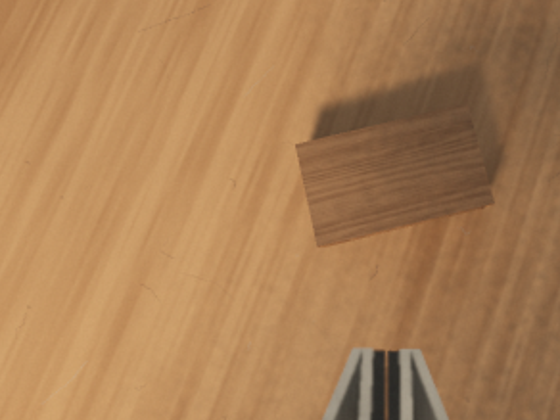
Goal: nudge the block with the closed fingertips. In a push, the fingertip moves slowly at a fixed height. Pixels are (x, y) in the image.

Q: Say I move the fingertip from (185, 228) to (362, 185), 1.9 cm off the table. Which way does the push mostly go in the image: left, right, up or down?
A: right

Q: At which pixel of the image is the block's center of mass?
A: (393, 177)

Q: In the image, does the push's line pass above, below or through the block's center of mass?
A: Through it

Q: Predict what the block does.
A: It slides along with almost no turn.
